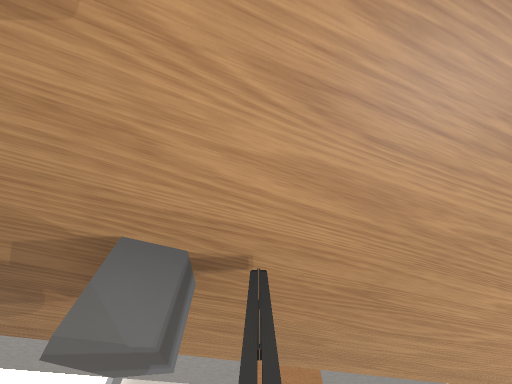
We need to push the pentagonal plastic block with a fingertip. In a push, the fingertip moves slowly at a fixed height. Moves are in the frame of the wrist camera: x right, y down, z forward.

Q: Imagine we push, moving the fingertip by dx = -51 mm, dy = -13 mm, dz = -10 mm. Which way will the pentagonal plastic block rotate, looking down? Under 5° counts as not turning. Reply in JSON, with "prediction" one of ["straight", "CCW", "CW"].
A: {"prediction": "CCW"}

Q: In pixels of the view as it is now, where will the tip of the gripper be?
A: (157, 257)

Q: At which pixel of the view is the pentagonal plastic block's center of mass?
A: (134, 306)

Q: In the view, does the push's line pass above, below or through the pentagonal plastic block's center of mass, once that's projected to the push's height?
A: Above it
